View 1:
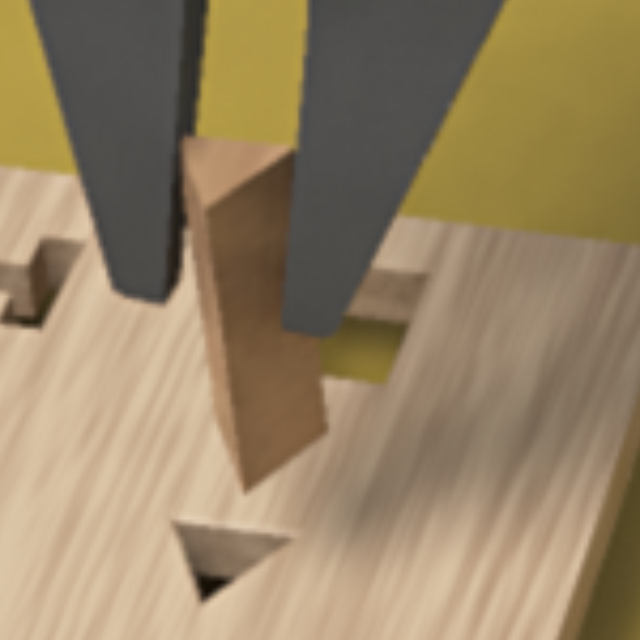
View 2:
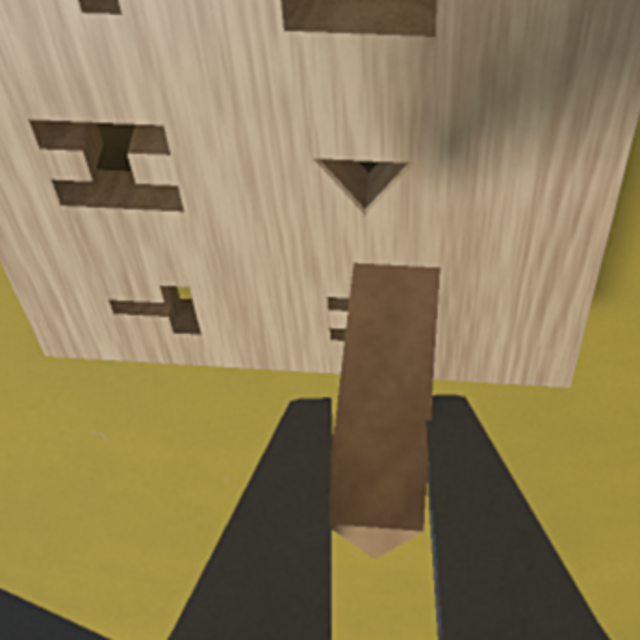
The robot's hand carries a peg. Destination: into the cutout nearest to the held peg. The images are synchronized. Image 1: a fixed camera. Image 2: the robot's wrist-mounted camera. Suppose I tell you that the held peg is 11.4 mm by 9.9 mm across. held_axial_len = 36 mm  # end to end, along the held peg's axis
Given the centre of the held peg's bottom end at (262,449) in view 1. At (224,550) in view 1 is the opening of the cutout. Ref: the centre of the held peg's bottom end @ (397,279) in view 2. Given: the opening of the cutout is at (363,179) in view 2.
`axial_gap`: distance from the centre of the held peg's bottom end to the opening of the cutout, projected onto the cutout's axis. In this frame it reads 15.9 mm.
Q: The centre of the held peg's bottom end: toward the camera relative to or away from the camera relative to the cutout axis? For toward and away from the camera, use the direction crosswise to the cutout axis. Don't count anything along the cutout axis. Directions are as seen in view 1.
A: toward
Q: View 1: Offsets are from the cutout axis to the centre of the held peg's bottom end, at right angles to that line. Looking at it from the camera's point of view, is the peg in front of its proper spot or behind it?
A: front
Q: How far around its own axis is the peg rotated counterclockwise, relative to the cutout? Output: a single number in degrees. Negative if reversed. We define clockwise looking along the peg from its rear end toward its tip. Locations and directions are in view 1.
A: 1
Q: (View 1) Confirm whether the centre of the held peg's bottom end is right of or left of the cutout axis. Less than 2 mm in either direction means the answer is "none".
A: right
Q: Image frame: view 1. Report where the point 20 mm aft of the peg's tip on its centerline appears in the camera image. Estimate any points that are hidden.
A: (242,294)
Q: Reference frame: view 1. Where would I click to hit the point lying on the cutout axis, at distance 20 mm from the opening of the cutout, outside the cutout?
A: (206,401)
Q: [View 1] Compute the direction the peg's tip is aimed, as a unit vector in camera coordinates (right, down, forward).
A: [0.00, 0.77, 0.64]
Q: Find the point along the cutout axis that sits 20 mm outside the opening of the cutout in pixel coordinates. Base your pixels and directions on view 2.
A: (351,296)
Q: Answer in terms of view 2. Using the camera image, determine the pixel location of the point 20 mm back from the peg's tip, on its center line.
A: (385,413)
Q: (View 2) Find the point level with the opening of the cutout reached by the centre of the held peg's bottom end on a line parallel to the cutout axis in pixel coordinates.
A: (404,187)
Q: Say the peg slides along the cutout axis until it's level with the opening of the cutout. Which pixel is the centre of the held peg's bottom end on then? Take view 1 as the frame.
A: (275,567)
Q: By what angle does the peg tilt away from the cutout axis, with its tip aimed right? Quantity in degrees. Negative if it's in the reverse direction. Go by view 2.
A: 1
